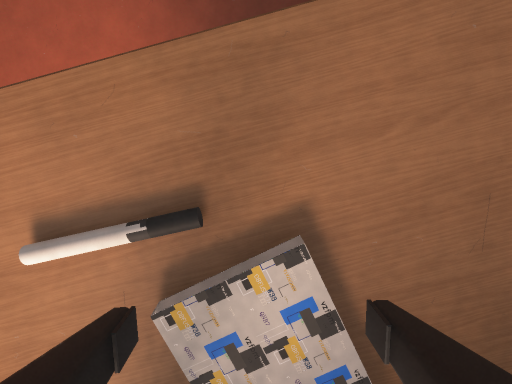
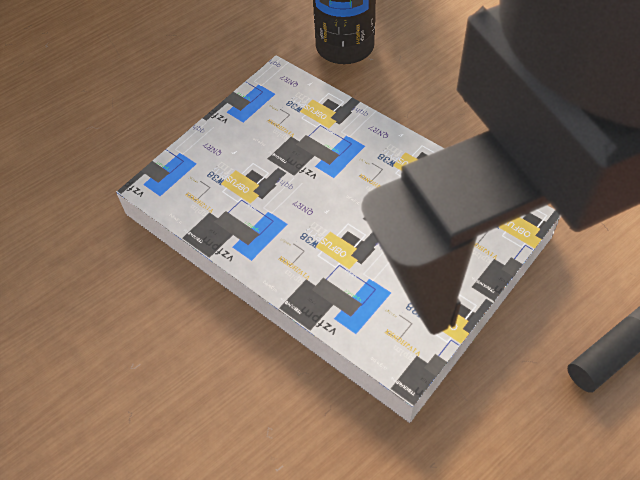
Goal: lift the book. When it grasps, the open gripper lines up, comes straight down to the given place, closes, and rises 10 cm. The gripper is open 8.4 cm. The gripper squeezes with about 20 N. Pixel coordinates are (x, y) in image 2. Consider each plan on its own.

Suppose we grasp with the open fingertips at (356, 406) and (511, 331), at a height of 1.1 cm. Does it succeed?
No.

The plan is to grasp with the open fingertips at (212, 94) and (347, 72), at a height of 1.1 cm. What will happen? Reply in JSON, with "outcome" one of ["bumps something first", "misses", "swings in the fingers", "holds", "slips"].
{"outcome": "slips"}

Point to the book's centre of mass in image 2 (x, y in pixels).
(333, 214)
